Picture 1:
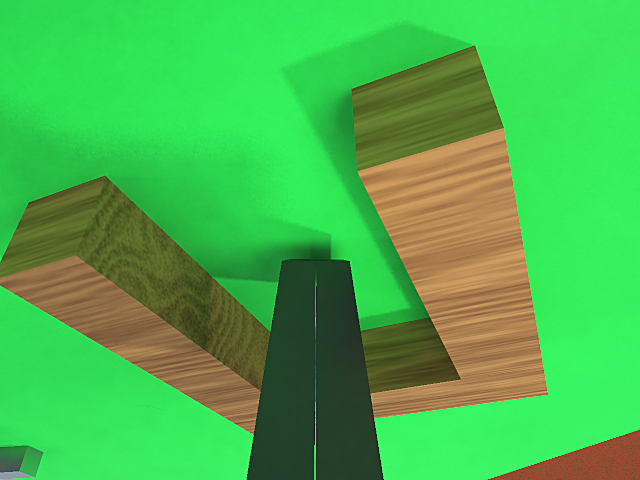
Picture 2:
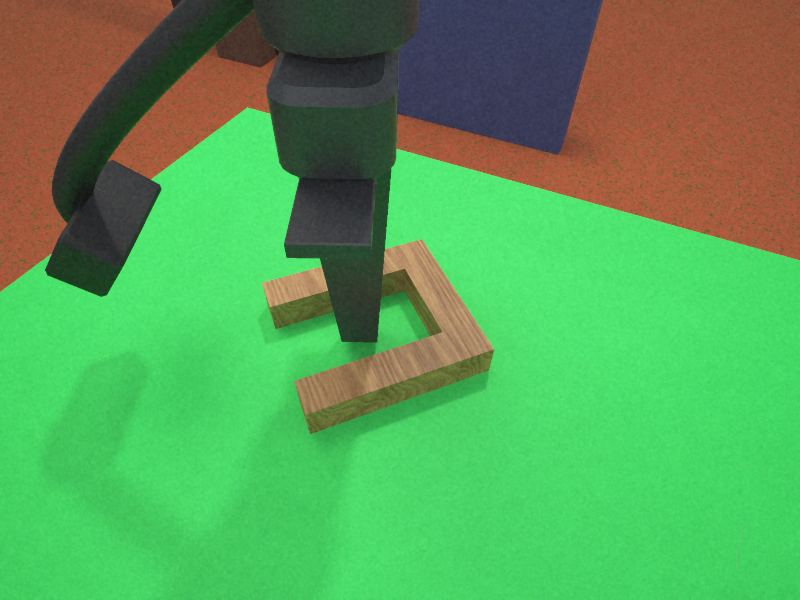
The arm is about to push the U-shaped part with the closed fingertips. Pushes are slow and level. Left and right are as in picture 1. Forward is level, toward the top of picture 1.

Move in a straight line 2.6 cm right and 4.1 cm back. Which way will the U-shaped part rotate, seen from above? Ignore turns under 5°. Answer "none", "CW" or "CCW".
none

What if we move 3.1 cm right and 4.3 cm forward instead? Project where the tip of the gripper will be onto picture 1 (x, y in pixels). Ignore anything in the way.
[520, 115]

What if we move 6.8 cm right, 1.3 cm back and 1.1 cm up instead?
[622, 352]
